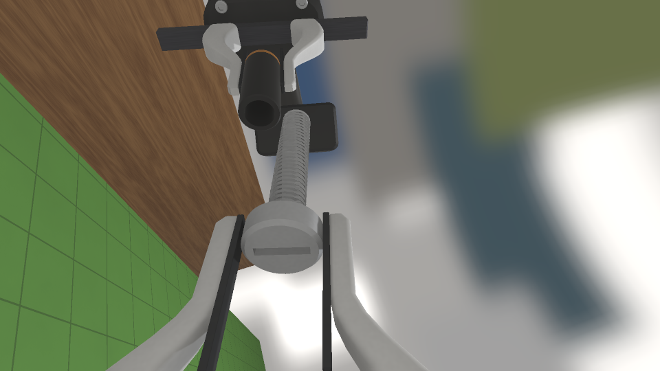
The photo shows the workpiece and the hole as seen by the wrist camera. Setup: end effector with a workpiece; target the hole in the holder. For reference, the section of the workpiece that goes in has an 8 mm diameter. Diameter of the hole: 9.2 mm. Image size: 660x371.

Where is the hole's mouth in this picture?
(259, 113)
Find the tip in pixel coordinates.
(296, 121)
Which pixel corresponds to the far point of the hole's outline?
(260, 126)
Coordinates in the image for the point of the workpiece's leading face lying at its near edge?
(297, 109)
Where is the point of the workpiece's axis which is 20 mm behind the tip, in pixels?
(291, 163)
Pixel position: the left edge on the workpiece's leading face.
(283, 120)
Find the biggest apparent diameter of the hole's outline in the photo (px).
31
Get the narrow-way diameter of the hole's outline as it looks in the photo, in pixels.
26
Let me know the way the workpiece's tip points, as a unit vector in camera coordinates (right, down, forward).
[-0.01, -0.64, 0.77]
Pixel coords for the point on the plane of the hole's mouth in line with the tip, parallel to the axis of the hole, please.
(295, 105)
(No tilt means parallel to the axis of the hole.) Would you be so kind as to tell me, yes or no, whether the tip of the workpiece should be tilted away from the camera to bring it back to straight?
No
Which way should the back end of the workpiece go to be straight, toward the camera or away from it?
Away from the camera, by 3°.
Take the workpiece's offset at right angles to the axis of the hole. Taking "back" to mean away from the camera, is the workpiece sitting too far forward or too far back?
too far forward
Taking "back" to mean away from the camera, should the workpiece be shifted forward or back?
back
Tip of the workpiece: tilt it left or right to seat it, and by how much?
Left by 6°
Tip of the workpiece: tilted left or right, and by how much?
Right by 6°
